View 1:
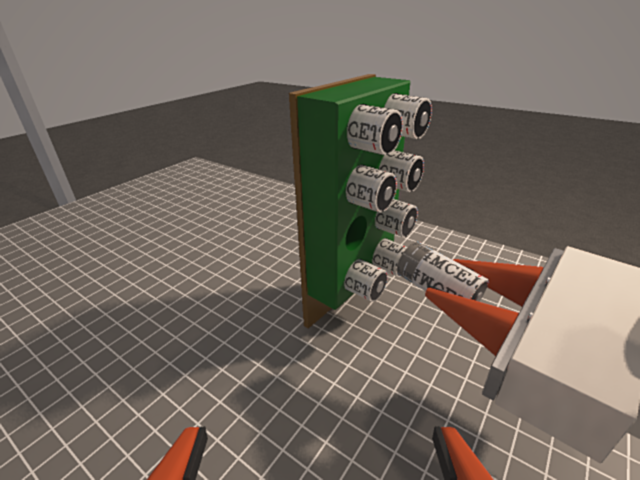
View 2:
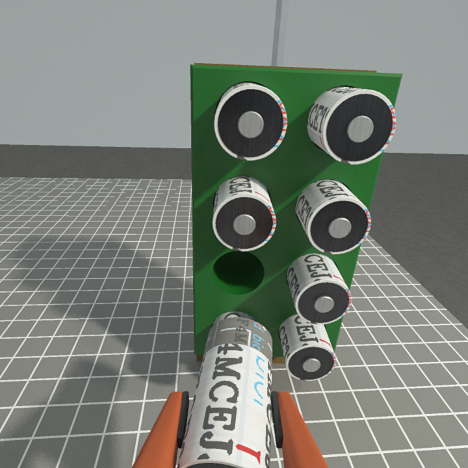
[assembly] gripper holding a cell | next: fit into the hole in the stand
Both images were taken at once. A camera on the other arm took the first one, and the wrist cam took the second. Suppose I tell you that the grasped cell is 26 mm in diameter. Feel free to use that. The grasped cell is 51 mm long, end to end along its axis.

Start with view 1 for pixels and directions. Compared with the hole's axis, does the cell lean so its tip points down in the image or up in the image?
Up

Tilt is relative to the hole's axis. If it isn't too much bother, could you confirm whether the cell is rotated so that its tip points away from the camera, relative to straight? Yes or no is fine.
Yes

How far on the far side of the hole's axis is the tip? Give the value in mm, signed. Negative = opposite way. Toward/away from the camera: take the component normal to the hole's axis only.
2.0

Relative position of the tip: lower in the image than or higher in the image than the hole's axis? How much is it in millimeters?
Lower, 2.7 mm

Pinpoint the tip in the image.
(408, 258)

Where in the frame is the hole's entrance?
(356, 233)

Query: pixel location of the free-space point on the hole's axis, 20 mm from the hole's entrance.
(379, 242)

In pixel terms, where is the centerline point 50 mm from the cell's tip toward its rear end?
(476, 298)

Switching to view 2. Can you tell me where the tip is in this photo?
(240, 339)

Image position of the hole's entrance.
(238, 273)

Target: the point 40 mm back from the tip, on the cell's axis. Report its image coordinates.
(226, 446)

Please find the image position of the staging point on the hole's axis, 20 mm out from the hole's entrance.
(239, 297)

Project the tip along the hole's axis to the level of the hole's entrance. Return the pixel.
(237, 278)

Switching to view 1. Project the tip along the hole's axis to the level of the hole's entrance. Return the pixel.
(356, 237)
